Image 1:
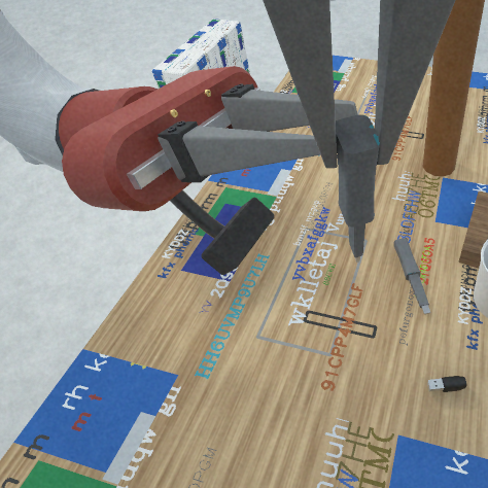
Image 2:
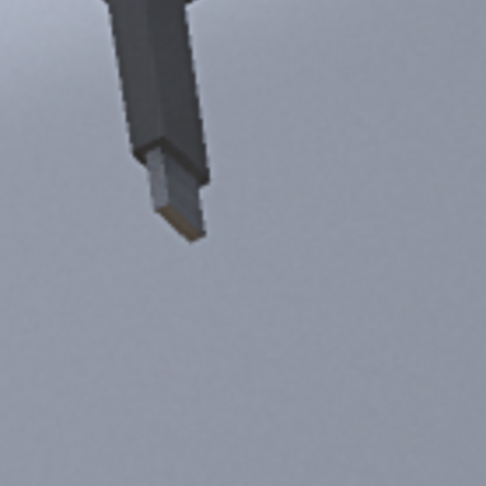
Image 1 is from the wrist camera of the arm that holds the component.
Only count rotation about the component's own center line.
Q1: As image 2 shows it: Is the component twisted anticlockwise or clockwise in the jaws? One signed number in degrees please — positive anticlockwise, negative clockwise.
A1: -14

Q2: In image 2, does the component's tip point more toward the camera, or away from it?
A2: Toward

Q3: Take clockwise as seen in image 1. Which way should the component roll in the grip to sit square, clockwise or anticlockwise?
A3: Clockwise
